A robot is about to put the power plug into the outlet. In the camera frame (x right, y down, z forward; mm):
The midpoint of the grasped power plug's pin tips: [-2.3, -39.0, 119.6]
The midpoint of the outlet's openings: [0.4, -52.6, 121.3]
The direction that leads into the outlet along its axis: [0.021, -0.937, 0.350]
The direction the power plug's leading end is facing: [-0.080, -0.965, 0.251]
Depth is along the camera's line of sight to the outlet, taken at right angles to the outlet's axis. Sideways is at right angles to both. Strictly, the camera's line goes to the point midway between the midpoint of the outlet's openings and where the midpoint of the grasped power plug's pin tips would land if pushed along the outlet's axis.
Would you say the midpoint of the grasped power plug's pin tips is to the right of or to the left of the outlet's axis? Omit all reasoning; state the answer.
Left
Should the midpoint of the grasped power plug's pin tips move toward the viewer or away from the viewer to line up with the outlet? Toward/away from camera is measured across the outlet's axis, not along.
Toward
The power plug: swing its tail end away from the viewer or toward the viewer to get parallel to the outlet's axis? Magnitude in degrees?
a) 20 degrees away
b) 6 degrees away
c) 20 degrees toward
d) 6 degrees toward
d
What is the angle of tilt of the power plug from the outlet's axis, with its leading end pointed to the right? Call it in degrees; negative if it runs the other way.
-6
